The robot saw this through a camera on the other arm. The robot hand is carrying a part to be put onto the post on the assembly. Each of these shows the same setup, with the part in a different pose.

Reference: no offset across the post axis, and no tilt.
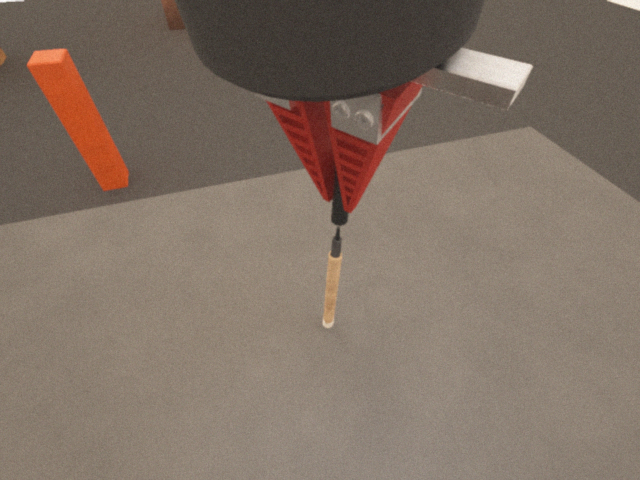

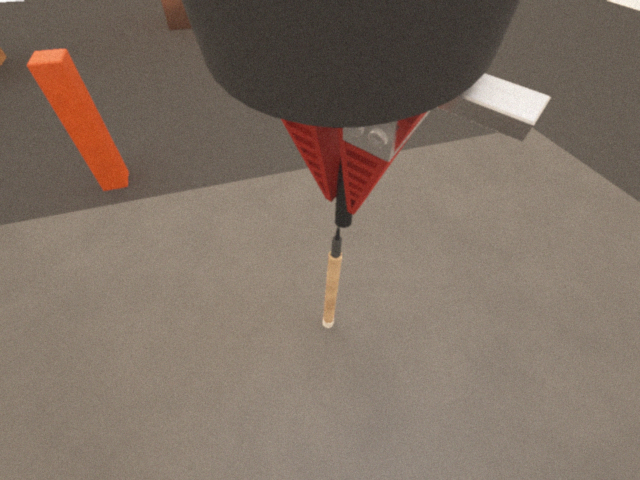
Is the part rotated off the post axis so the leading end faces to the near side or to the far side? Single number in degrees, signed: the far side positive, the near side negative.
-6

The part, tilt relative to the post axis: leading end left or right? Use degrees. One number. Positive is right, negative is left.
2

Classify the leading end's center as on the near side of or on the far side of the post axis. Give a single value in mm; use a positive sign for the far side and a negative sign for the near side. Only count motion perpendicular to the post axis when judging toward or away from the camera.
-1.6
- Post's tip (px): [338, 227]
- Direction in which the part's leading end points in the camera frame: [0.00, 0.72, 0.69]

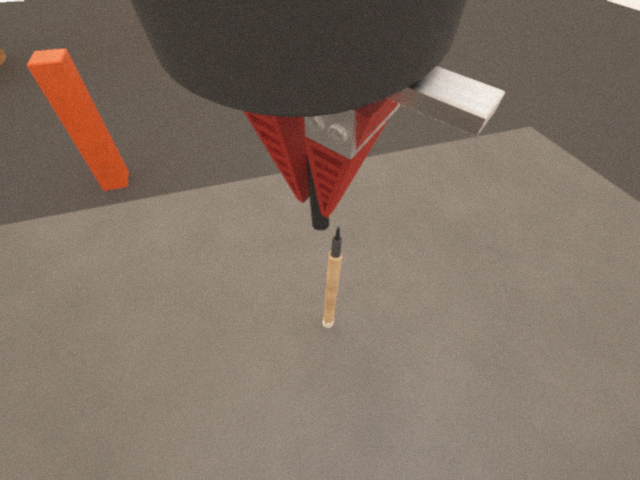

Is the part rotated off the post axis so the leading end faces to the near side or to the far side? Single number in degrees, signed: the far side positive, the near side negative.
-4

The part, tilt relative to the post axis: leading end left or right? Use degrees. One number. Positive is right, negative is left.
6

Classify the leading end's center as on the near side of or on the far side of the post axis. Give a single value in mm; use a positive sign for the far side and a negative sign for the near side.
-6.0
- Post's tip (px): [338, 227]
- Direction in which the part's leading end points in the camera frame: [0.07, 0.70, 0.71]

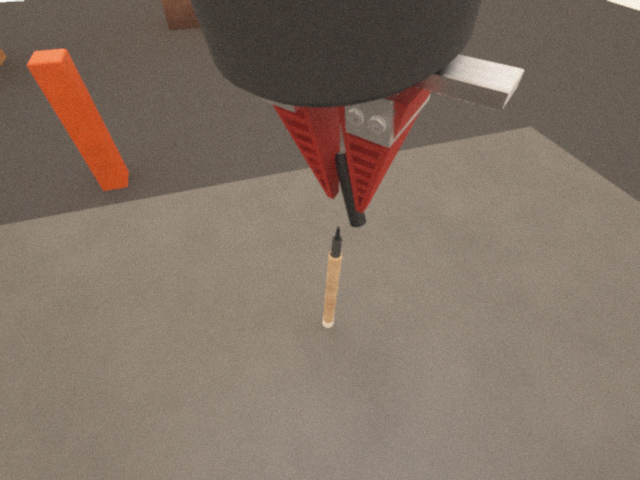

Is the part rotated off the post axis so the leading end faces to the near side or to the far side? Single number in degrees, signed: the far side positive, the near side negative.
-10

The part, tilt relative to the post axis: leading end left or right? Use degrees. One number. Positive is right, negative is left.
18

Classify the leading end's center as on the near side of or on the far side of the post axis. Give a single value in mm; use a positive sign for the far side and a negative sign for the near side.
3.5
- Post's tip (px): [338, 227]
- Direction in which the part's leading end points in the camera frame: [0.27, 0.77, 0.58]
